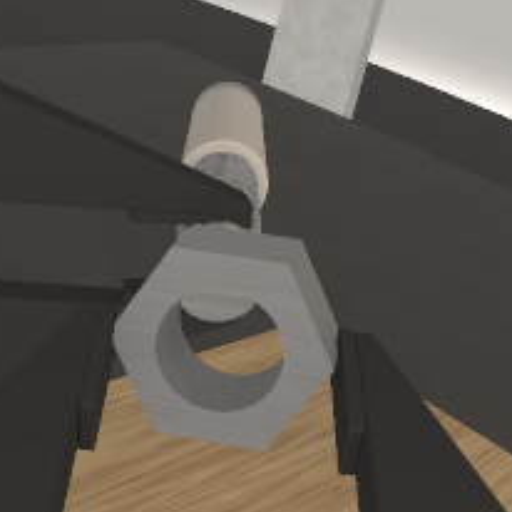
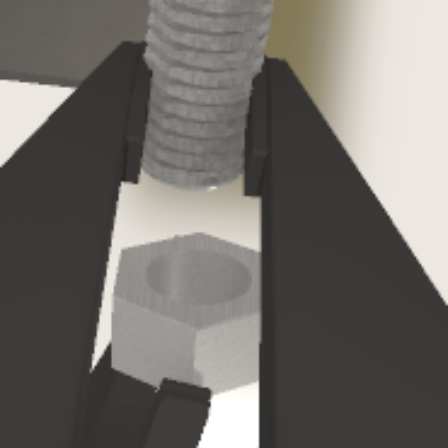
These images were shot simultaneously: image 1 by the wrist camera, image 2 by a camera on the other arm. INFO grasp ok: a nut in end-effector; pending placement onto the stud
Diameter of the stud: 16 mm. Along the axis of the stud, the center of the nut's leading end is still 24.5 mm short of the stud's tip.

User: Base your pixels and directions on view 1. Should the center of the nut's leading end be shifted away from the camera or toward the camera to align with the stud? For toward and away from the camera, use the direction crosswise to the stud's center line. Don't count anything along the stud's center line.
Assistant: Away
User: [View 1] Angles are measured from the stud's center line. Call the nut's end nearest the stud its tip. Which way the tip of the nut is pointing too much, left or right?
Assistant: It points too much to the right.
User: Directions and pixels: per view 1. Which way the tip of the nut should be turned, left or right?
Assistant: It should be turned to the left.
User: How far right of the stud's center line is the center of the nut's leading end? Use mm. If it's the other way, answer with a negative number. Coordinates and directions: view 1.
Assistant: 3.4
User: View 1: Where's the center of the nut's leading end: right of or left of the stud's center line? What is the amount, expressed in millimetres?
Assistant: Right, 3.4 mm
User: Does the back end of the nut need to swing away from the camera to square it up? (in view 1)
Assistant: Yes
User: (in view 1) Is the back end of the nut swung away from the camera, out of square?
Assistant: No
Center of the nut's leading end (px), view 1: (237, 319)
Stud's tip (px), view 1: (216, 280)
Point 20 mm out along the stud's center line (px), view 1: (213, 329)
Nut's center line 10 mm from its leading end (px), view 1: (224, 342)
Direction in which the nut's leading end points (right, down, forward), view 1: [0.19, -0.27, 0.94]
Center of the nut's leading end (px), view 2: (198, 276)
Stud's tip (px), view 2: (190, 159)
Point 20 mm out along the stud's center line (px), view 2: (175, 265)
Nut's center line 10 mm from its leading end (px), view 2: (195, 328)
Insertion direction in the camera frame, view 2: [0.10, -0.89, -0.45]
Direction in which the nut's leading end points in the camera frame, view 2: [0.05, -0.96, -0.28]
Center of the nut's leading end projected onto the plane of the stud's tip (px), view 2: (218, 149)
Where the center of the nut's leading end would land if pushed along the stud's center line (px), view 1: (238, 260)
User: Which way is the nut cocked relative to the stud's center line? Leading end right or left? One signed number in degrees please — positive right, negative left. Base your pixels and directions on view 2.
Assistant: -4
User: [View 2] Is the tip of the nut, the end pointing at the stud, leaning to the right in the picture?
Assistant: No
